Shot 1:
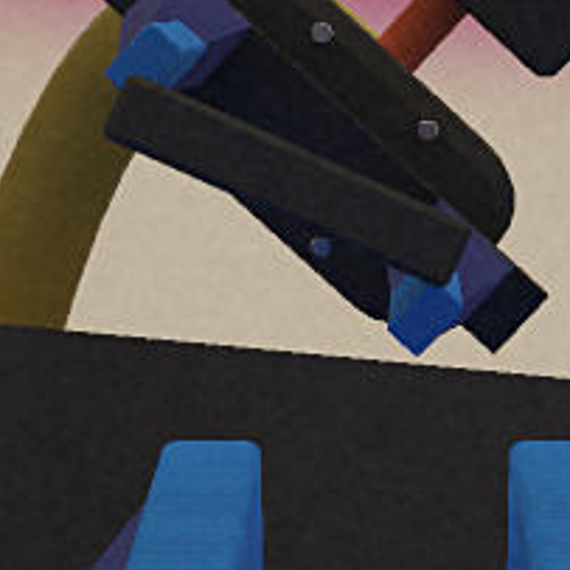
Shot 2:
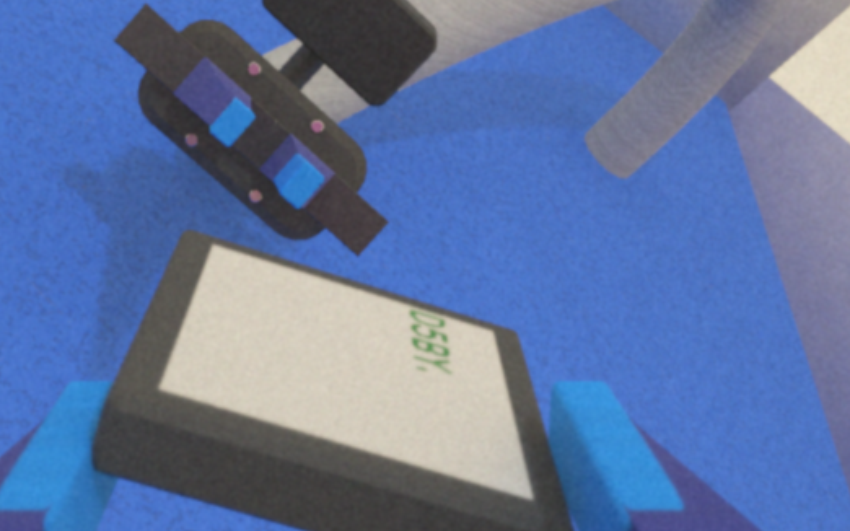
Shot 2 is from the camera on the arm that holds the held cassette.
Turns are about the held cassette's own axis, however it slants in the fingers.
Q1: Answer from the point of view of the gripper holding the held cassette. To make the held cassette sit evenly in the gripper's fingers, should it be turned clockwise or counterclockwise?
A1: counterclockwise
